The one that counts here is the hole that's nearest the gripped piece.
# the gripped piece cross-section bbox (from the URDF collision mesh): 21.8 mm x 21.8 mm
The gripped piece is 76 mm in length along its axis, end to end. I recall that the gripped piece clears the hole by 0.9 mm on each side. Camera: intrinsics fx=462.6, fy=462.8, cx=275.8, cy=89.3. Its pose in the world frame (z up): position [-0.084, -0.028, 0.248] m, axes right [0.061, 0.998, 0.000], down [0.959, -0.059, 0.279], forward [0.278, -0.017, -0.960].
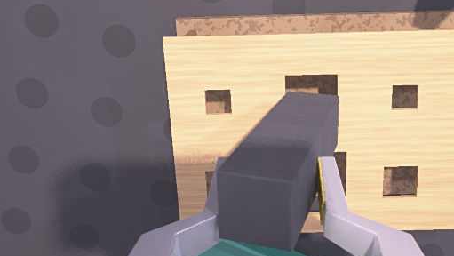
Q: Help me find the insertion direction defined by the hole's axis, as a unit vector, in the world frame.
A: [0.00, 0.00, -1.00]
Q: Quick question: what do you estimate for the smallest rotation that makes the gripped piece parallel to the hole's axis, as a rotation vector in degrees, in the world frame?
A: [-17, 0, 0]
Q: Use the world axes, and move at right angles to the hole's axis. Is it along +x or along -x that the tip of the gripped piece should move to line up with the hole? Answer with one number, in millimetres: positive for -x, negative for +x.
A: +3.3
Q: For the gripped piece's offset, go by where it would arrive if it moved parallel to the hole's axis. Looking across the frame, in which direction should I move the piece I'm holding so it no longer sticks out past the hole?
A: To the right.
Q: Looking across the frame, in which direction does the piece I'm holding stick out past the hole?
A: To the left.
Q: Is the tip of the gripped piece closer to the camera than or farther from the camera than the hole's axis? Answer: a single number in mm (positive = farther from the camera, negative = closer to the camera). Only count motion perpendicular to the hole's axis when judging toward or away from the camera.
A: +3.2
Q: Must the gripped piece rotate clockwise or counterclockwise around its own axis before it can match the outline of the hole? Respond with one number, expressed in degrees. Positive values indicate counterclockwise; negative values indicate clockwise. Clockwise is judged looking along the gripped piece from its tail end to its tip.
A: +1
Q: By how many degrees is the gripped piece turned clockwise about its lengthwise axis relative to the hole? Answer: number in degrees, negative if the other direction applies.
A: +1
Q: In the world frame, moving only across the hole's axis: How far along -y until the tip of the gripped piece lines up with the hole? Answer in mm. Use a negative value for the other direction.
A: -0.4
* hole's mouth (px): (311, 99)
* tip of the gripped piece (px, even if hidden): (313, 117)
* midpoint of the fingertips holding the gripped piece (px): (276, 169)
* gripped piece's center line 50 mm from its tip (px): (280, 169)
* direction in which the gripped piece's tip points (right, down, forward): [0.29, -0.29, 0.91]
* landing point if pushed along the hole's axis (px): (310, 106)
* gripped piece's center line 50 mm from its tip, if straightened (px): (325, 169)
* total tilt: 17 deg
